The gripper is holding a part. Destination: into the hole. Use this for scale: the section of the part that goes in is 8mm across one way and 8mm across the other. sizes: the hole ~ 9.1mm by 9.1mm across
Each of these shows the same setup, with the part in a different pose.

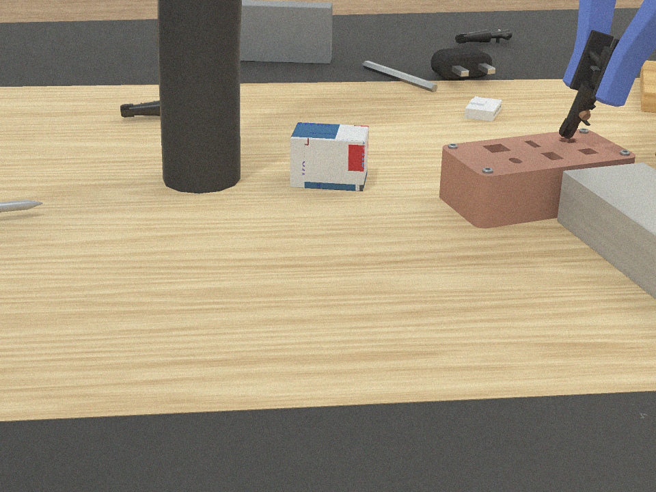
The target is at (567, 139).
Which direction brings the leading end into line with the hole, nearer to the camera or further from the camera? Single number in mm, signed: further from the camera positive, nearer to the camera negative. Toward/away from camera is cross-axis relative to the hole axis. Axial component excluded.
4.0
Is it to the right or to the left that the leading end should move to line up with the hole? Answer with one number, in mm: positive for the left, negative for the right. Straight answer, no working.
-1.8
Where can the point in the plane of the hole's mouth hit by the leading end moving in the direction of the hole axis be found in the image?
(563, 141)

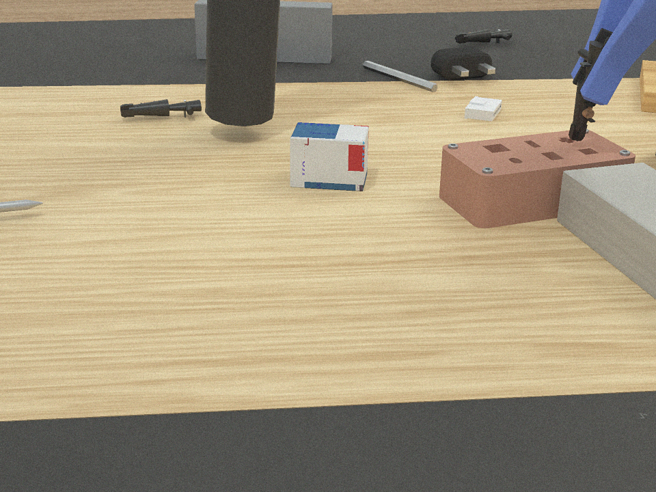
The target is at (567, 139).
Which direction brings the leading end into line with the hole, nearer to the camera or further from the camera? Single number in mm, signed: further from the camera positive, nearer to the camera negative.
9.9
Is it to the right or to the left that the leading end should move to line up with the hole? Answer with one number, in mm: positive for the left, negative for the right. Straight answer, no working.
4.3
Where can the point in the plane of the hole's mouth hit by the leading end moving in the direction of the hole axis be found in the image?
(574, 146)

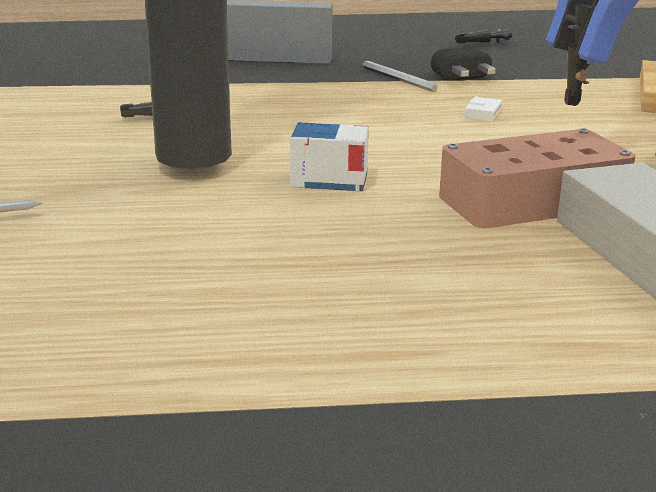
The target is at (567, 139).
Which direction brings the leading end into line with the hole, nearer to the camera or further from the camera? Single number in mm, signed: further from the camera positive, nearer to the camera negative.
0.0
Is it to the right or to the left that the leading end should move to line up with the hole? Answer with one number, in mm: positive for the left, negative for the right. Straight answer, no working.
0.0
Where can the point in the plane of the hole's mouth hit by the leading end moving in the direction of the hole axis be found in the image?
(567, 139)

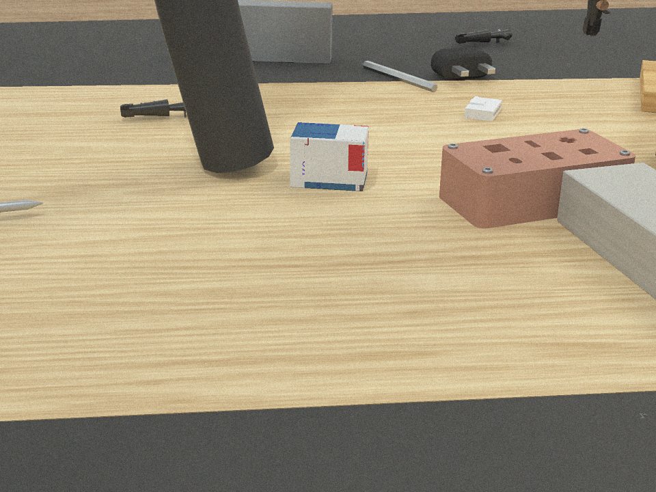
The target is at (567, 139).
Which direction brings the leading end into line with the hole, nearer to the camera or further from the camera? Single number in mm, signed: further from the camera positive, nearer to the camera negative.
0.8
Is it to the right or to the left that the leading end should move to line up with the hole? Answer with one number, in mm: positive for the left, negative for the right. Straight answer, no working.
4.6
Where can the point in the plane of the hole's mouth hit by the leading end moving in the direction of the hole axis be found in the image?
(576, 141)
